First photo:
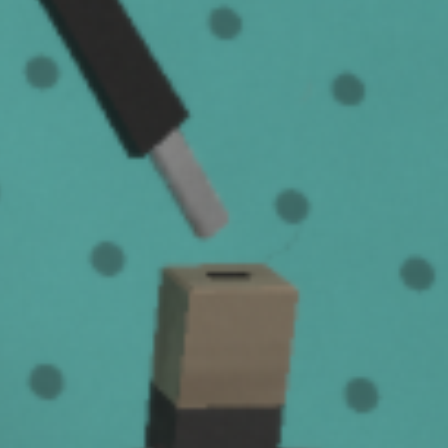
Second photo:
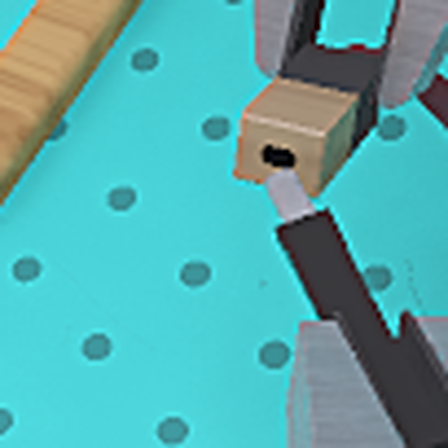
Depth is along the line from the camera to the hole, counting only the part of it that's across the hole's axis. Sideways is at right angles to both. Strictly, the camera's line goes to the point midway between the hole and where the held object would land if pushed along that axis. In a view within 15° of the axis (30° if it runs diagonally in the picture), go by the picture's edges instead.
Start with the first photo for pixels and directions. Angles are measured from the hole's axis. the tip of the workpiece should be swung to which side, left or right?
left
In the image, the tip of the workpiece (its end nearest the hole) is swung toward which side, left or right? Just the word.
right
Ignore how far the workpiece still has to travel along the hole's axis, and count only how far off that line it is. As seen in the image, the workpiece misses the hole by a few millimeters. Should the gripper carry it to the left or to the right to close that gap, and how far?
To the right, 1.7 mm
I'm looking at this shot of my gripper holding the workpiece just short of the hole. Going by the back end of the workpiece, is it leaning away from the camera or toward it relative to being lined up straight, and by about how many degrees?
Toward the camera, 12°
